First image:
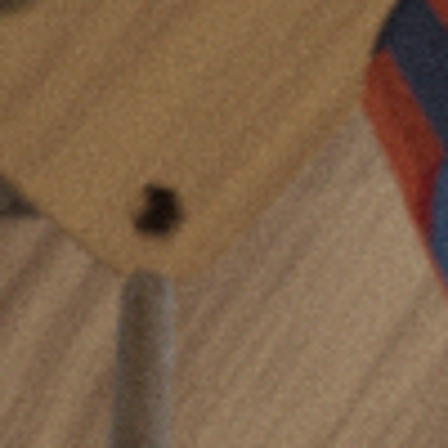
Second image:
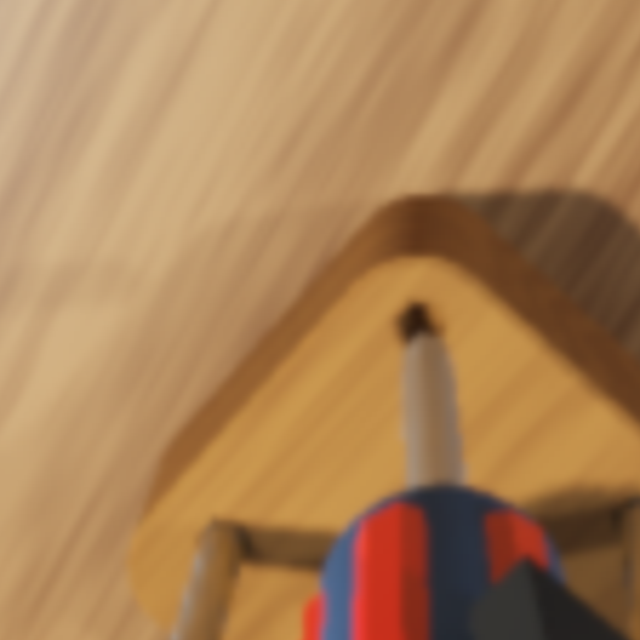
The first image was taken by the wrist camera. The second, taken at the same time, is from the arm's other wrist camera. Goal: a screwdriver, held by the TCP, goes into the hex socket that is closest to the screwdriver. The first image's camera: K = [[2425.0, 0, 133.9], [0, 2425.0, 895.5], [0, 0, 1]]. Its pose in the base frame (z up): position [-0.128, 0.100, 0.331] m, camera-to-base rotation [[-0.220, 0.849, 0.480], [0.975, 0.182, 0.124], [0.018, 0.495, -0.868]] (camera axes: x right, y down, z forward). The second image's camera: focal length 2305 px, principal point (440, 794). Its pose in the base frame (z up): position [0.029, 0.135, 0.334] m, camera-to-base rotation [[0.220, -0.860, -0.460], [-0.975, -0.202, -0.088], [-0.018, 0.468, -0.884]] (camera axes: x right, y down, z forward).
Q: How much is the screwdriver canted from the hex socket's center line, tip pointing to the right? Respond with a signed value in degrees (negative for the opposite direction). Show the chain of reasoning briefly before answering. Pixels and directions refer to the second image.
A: Tip at (427, 357)
50 mm back along its center line: (435, 482)
If it were straight, that would be at (417, 502)
The difference has a component of 16.7 px to the right
At about 9.7 px/mm, that's 16.7 / 9.7 = 1.7 mm
Its rear end leans asin(1.7 / 50) = 2° that way, so its tip points to the left
Final answer: -2
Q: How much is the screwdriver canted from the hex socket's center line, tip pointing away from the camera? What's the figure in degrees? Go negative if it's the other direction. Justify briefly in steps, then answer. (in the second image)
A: If it were straight, the screwdriver would be seen about 17° from end-on
It's seen about 15° from end-on
Its rear end leans 17 - 15 = 2° nearer to the camera, so its tip points further from the camera
Final answer: 2
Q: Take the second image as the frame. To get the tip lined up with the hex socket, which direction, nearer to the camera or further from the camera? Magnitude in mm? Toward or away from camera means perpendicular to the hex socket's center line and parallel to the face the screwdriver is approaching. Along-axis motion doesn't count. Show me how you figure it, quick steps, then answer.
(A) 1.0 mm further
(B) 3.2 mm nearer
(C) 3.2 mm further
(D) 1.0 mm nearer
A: The second image: tip at (427, 357), hex socket at (421, 327)
The first image: tip at (147, 292), hex socket at (154, 212)
Let g be the gap along the axis, d the offset away from the second image's camera, and s the offset to the right in the second image
s ≈ 1.1 mm
In the second image it looks 3.5 mm out along the axis: 0.28 g + 0.96 d - 0.01 s = 3.5
In the first image it looks 8.5 mm out along the axis: 0.24 g - 0.95 d - 0.18 s = 8.5
Solving: g = 23.5 mm, d = -3.2 mm
Final answer: C
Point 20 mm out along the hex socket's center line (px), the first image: (158, 256)
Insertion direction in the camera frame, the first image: [-0.02, -0.50, 0.87]
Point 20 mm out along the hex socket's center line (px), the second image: (417, 373)
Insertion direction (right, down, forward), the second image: [0.02, -0.47, 0.88]
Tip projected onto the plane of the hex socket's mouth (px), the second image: (431, 303)
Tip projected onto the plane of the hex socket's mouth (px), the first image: (143, 238)
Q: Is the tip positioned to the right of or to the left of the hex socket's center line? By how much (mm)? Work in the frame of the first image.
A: Left, 1.4 mm
